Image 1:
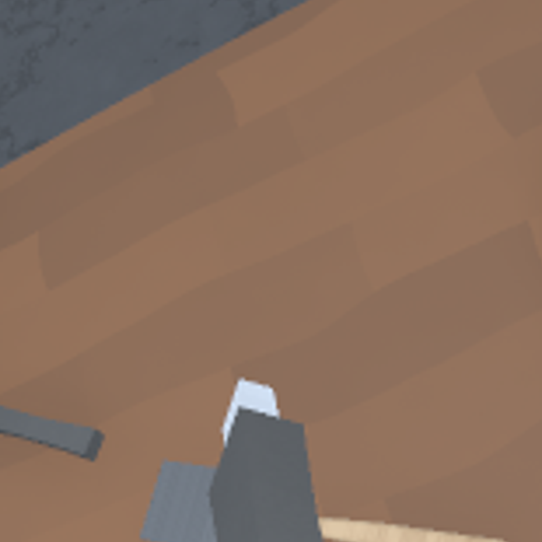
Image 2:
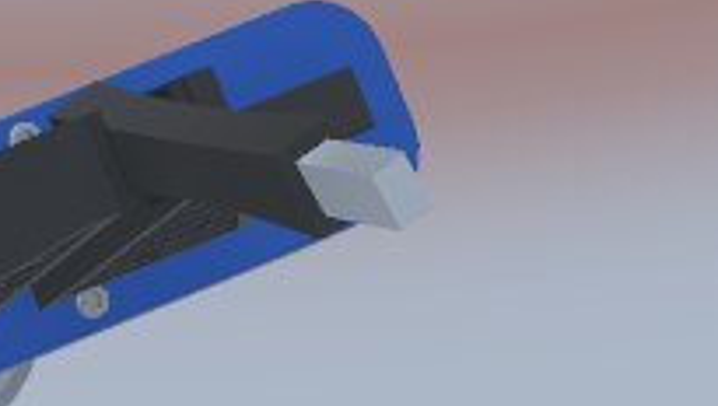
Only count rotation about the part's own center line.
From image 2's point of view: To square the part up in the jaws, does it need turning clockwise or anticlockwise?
Clockwise

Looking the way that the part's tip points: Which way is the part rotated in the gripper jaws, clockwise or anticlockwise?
Clockwise

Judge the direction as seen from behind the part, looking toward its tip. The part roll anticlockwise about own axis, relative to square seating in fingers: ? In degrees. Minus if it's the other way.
-15.2
